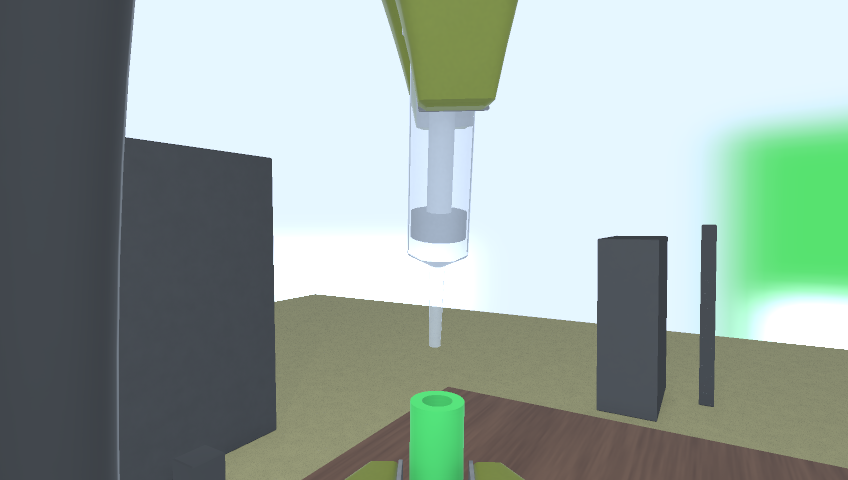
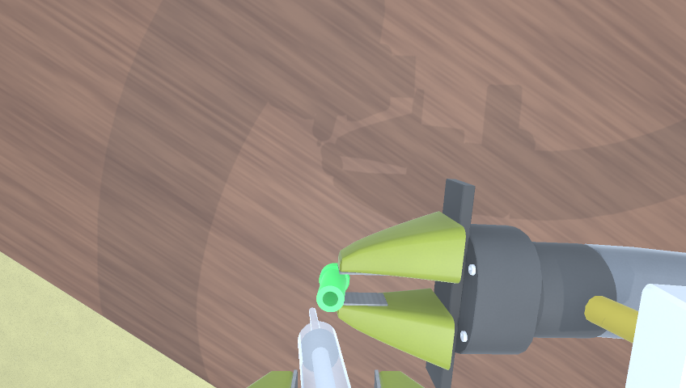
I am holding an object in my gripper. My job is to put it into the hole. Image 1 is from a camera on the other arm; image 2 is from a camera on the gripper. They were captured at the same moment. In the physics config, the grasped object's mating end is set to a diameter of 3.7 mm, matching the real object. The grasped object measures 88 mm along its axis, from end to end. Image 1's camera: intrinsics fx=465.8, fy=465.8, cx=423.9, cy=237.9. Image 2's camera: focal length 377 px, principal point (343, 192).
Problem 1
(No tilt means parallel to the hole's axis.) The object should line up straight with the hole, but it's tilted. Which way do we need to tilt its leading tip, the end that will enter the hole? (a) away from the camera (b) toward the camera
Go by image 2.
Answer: b

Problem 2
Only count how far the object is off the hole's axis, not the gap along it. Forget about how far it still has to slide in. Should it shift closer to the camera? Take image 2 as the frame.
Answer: Yes

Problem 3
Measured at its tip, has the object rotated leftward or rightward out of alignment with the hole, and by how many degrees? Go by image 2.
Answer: Leftward, 11.9°

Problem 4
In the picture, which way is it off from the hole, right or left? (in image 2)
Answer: left
